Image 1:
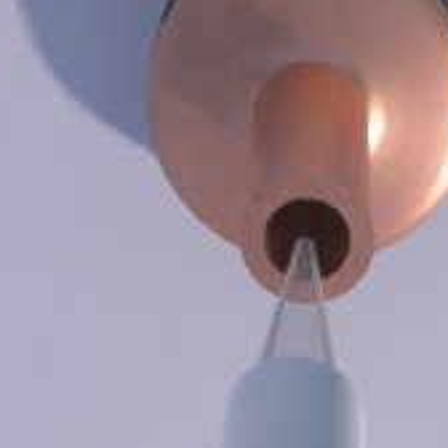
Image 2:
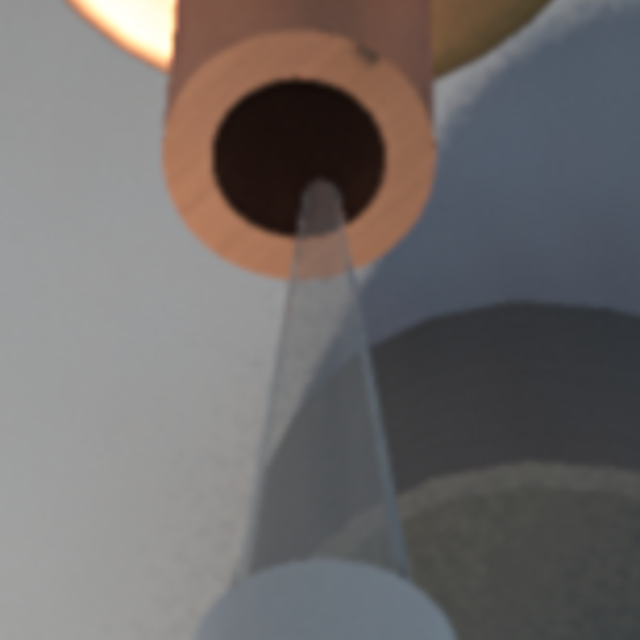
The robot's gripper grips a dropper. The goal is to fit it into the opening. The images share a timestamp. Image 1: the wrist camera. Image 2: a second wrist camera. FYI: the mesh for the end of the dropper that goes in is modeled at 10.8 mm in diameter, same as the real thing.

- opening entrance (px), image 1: (307, 240)
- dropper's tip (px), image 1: (304, 244)
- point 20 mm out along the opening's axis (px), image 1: (305, 305)
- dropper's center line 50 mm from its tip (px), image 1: (293, 431)
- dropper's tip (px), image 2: (321, 196)
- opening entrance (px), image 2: (298, 159)
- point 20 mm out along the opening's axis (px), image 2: (294, 336)
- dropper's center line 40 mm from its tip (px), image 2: (323, 583)
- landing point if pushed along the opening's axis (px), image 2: (322, 152)
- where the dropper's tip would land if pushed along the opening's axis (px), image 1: (305, 228)

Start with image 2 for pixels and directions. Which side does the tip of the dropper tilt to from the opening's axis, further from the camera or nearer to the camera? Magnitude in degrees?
further, 0.8 deg

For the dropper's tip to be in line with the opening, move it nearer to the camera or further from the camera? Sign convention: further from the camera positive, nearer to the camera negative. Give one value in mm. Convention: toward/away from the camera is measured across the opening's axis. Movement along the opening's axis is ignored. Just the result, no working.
0.5

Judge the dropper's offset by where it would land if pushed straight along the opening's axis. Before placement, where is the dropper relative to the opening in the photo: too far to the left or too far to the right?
It's too far to the right.

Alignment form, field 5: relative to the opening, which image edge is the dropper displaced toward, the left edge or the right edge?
Right edge

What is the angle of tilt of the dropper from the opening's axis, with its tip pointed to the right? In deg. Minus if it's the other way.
-0.5

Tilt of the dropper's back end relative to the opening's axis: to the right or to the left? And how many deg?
right, 0.5 deg

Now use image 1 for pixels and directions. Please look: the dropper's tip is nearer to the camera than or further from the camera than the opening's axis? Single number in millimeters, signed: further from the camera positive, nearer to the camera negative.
-1.6

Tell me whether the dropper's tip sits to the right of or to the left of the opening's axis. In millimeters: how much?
left, 0.3 mm
